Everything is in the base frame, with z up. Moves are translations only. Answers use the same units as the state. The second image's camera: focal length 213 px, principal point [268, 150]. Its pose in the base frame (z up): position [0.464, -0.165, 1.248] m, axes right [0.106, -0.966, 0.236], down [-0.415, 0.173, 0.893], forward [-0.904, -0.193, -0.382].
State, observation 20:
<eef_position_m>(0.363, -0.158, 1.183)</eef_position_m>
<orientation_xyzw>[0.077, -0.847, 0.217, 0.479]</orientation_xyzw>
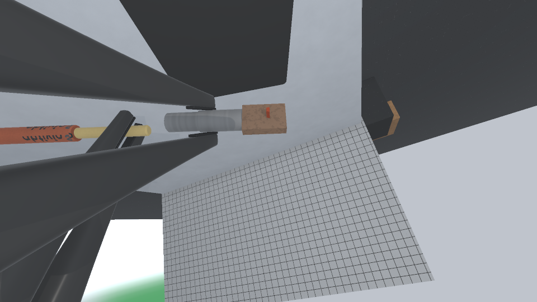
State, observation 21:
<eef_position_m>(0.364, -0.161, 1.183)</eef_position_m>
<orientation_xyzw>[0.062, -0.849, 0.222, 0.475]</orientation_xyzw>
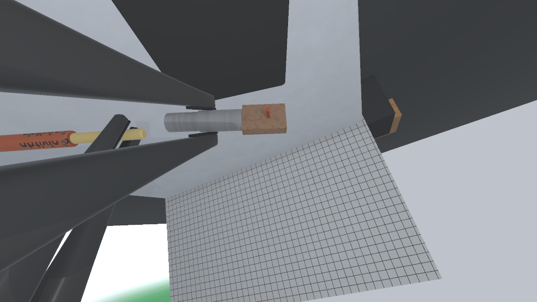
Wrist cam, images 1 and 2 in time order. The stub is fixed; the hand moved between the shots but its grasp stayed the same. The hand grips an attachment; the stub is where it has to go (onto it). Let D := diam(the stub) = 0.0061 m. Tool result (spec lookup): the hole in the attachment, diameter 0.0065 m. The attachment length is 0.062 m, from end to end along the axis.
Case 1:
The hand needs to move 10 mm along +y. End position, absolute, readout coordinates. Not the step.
(0.364, -0.151, 1.183)

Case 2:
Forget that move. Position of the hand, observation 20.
(0.363, -0.158, 1.183)
